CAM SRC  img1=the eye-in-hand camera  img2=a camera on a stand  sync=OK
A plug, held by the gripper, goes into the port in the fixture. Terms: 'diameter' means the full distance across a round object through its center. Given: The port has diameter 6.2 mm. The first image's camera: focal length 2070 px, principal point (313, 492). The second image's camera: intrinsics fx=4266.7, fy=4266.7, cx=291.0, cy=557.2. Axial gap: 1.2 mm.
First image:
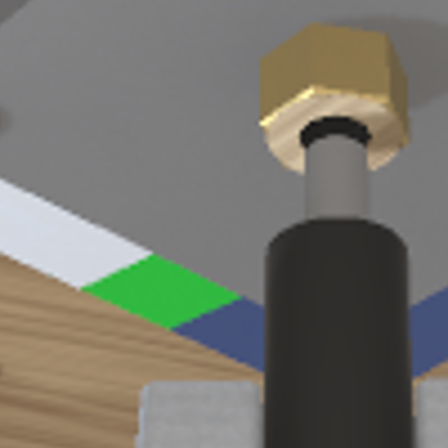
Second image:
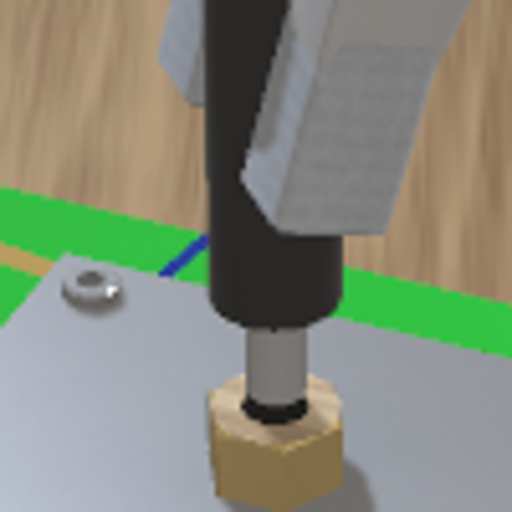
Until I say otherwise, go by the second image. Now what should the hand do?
It's lined up and straight, so guide it straight in.
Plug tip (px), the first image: (335, 148)
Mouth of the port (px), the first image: (334, 137)
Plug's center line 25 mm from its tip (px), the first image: (338, 405)
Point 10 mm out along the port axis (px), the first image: (335, 234)
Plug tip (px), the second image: (276, 395)
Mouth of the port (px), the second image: (275, 406)
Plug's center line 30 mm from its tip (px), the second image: (274, 108)
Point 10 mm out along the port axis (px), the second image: (275, 313)
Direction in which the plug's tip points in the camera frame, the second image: [0.00, 0.79, 0.61]
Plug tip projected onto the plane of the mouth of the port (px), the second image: (276, 406)
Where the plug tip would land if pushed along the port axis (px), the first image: (335, 136)
